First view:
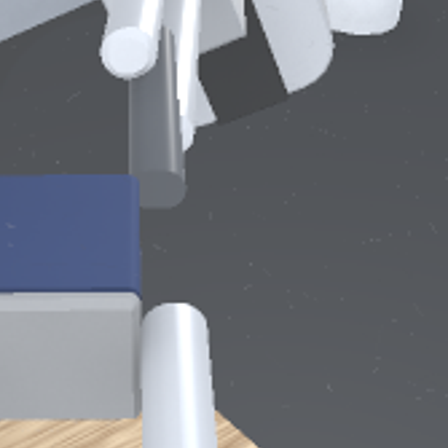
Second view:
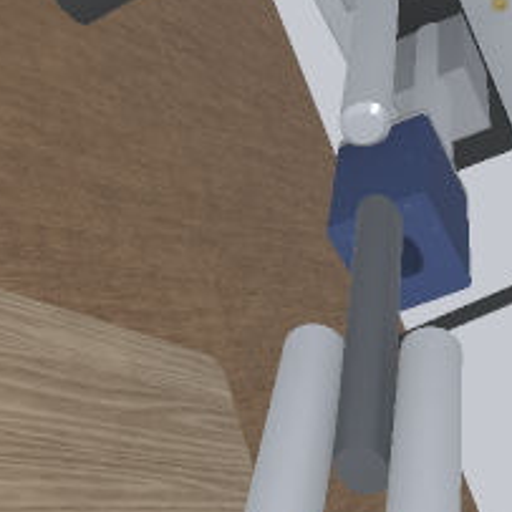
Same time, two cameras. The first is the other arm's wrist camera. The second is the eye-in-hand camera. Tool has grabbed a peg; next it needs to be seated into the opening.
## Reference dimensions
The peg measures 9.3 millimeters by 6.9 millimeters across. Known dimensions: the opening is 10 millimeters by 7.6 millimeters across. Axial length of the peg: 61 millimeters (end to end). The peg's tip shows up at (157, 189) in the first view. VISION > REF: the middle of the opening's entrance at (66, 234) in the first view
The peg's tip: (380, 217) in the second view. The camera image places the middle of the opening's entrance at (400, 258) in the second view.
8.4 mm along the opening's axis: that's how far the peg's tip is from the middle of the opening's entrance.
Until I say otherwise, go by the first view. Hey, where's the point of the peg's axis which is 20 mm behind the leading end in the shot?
(155, 133)
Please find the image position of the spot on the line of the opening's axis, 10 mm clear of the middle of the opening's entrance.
(69, 202)
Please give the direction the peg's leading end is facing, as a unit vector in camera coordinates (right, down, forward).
[0.04, 0.65, -0.76]
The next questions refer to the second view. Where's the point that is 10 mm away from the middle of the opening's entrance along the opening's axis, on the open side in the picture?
(399, 289)
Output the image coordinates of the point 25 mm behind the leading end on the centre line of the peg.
(374, 304)
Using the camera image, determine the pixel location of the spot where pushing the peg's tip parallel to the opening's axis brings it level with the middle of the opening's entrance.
(382, 191)
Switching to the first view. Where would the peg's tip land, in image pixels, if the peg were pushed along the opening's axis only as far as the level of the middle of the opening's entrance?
(158, 216)
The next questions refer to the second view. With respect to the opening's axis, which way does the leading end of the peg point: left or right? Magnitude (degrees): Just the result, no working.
0 deg
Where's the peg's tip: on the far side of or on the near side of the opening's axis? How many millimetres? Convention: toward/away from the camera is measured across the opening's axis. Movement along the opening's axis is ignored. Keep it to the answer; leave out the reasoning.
14.3 mm to the near side
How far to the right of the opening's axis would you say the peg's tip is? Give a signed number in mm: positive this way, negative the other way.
-4.1
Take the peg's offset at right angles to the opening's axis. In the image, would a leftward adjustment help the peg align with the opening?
No
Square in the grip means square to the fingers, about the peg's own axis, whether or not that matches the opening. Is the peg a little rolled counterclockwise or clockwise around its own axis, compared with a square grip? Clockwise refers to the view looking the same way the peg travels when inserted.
counterclockwise
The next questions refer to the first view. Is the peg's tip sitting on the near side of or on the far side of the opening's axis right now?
near side
